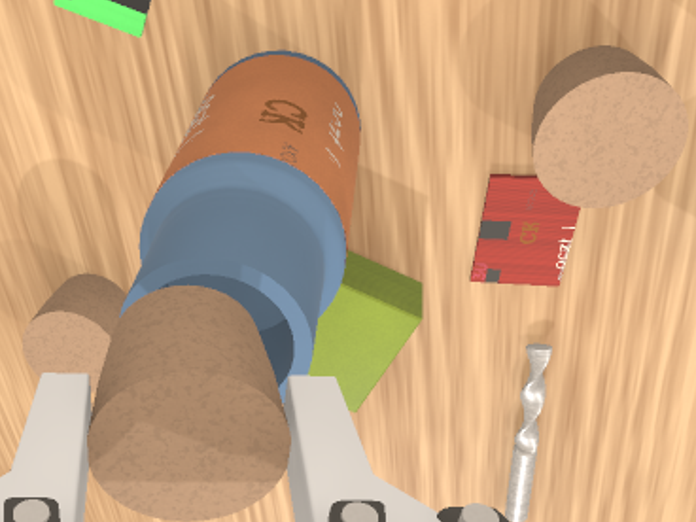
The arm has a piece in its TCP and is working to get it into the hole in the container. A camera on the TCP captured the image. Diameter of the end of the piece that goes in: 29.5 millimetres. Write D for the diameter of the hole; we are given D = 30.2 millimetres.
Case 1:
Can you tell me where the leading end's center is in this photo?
[185, 348]

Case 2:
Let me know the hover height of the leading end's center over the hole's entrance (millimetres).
9.4 mm

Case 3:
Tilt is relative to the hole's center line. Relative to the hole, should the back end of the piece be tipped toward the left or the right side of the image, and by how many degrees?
Toward the left side, 12.4 degrees

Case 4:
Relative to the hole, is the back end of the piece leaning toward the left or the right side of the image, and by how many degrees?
Toward the right side, 12.4 degrees

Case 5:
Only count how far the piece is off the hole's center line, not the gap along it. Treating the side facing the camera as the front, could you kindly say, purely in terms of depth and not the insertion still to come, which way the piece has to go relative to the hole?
Toward the back

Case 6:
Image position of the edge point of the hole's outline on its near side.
[235, 279]

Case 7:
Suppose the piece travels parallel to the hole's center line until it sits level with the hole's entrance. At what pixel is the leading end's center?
[195, 319]

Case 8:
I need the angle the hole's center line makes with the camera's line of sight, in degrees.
36.5 degrees

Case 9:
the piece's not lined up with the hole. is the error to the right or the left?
to the left

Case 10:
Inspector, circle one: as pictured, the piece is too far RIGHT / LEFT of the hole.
Left

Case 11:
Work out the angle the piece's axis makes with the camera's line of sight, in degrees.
36.5 degrees

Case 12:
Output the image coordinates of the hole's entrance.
[213, 345]

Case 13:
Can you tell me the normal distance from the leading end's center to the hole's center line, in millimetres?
6.3 mm
